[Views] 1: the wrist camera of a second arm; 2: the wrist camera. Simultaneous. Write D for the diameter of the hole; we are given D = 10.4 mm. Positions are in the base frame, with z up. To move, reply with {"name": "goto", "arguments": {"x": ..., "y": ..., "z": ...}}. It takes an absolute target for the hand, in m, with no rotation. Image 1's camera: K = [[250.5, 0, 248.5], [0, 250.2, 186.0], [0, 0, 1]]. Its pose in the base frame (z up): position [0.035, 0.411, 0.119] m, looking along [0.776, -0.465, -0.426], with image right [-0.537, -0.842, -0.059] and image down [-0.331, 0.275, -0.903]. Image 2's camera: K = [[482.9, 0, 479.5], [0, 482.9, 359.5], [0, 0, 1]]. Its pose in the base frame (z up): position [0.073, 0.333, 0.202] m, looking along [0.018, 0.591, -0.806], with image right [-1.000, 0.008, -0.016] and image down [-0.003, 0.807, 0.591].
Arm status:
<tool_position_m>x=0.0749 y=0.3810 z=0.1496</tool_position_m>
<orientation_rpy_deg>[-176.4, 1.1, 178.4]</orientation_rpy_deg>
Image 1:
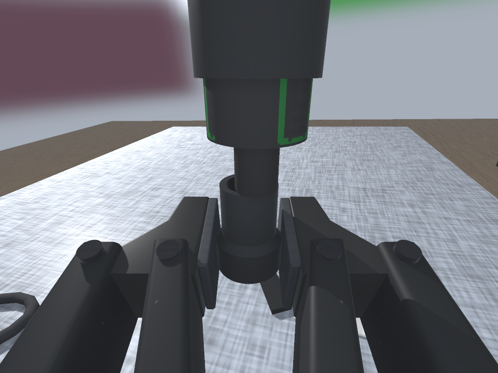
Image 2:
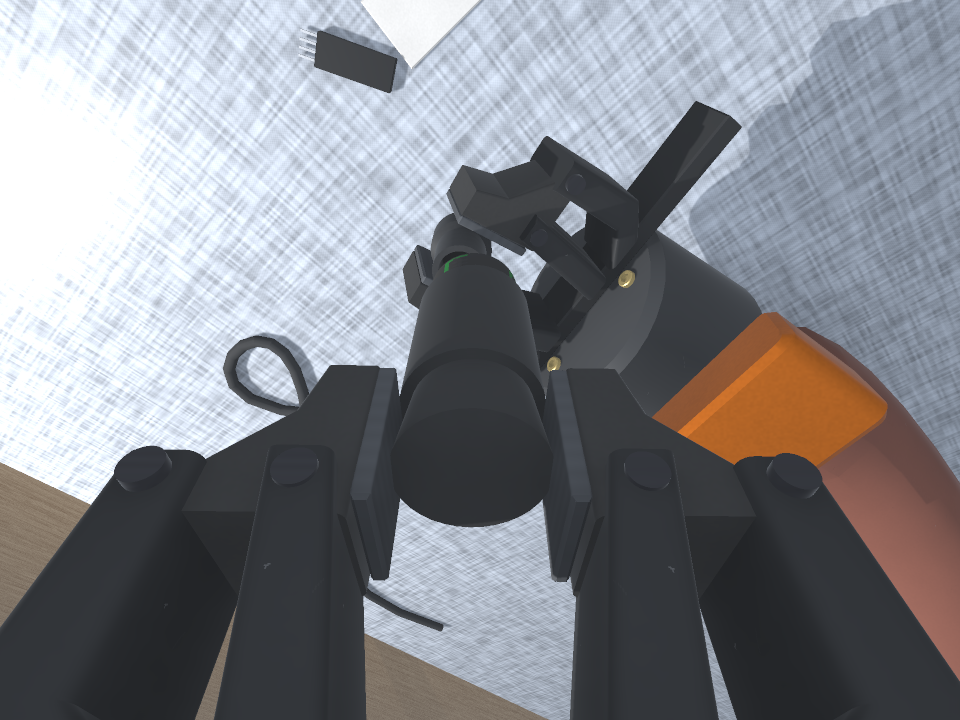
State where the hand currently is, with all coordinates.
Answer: x=0.0749 y=0.3810 z=0.1496
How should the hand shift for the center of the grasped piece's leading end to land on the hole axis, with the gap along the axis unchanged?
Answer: {"name": "goto", "arguments": {"x": 0.0785, "y": 0.3805, "z": 0.1496}}
